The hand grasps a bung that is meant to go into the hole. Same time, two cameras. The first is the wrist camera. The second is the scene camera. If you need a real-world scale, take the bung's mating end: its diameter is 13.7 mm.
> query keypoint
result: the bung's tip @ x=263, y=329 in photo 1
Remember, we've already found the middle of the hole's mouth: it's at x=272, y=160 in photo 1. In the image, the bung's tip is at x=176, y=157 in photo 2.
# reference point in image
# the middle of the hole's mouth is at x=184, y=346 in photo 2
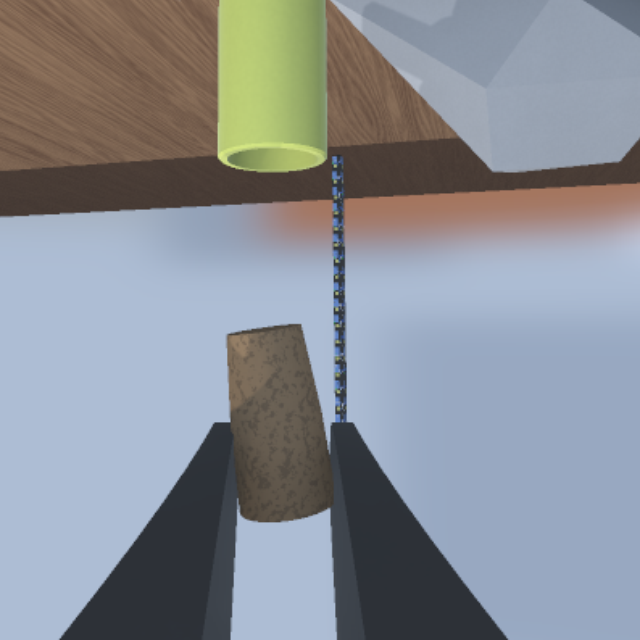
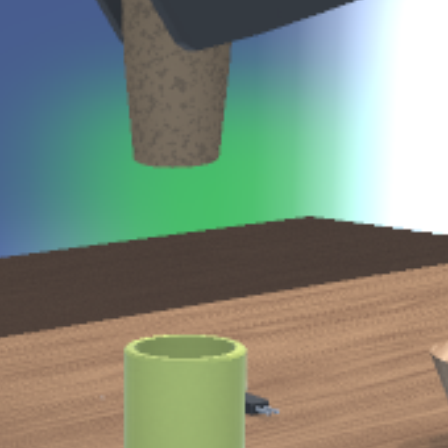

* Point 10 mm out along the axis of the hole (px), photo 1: x=272, y=224
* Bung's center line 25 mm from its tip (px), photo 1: x=287, y=497
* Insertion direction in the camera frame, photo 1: [0.00, -0.99, 0.11]
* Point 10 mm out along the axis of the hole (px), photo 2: x=185, y=274
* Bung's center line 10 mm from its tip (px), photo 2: x=176, y=81
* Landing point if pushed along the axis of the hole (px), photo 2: x=174, y=345
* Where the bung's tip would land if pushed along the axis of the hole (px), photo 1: x=263, y=161

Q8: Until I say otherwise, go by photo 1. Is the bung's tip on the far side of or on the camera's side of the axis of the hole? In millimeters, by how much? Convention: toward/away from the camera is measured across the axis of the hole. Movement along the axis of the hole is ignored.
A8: Far side, 0.9 mm

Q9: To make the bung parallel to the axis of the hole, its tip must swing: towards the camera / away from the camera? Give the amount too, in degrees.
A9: Away, 3 deg

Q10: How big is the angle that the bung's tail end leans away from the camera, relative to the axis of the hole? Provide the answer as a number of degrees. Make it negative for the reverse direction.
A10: 3

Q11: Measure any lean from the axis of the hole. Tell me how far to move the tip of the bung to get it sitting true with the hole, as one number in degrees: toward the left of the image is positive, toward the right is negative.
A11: -8°

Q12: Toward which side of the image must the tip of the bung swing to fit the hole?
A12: Right

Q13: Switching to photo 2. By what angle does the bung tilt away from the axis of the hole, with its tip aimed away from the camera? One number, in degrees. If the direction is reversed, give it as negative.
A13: 9
